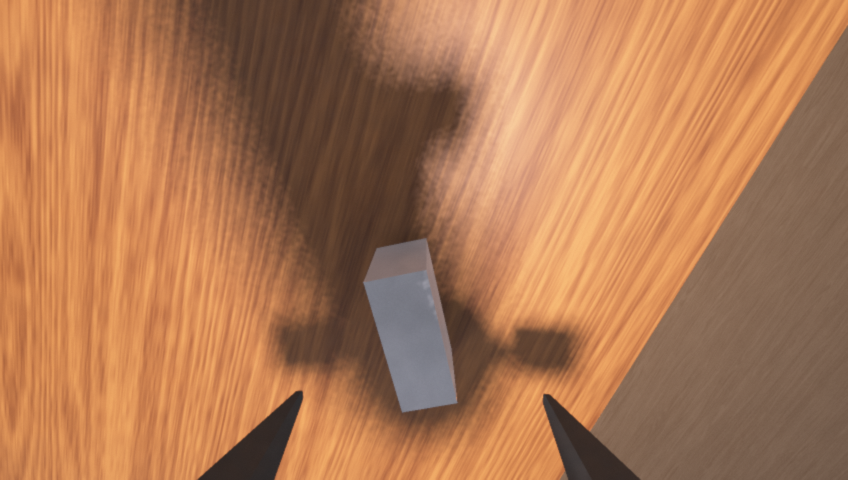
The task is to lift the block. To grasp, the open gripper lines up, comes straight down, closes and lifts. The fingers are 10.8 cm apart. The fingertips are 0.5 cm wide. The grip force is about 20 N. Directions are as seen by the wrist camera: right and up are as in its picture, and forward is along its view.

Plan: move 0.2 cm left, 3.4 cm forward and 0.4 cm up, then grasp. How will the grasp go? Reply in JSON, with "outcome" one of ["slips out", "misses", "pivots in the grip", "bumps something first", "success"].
{"outcome": "success"}
